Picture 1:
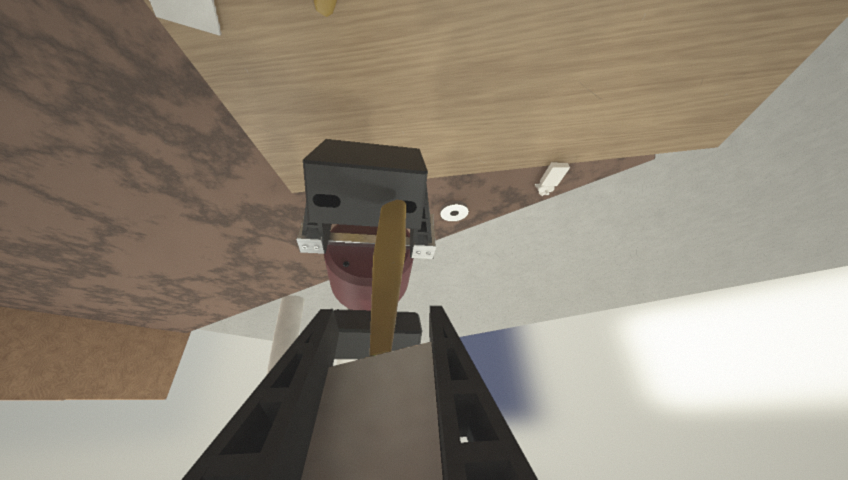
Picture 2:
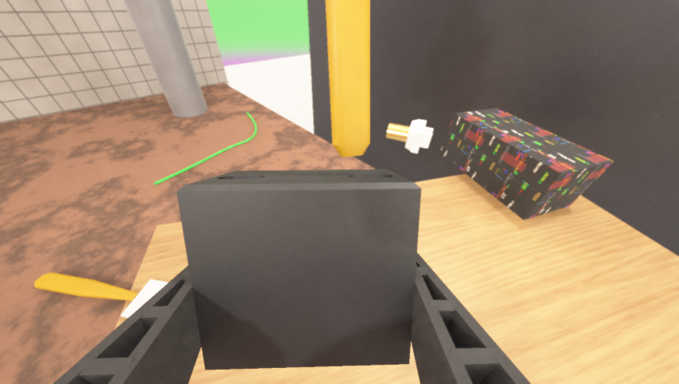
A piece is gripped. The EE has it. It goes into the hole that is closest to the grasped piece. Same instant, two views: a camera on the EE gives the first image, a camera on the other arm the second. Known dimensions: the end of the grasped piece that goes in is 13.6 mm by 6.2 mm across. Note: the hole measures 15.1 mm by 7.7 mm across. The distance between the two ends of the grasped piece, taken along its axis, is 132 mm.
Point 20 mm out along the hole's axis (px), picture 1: [404, 222]
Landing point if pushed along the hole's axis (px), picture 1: [393, 199]
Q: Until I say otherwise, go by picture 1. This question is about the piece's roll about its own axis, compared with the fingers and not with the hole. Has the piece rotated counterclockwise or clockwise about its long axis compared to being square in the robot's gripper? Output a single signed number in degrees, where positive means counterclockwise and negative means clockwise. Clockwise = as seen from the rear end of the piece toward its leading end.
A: +19
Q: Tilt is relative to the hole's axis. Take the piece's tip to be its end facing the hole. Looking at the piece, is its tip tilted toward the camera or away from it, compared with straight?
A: toward
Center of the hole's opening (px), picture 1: [403, 206]
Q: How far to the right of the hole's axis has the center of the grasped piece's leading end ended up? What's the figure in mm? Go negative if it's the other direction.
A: -5.5
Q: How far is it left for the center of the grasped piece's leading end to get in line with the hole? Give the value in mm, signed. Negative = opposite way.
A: -5.5
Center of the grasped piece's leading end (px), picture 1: [393, 204]
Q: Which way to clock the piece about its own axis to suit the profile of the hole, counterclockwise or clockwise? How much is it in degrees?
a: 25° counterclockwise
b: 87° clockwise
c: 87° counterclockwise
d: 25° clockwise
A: d
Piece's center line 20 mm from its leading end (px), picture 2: [350, 92]
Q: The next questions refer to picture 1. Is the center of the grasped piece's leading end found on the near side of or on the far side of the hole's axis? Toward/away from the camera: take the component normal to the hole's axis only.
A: Near side
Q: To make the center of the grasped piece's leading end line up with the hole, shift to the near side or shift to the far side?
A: Far side
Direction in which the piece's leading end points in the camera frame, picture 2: [0.04, 0.96, 0.28]
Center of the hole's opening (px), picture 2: [370, 175]
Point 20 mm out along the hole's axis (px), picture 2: [371, 112]
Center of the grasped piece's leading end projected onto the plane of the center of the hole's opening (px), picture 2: [351, 174]
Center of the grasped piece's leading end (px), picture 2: [351, 155]
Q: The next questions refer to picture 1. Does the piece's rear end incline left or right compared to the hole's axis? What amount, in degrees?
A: 2° left
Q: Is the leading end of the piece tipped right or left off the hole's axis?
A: Right
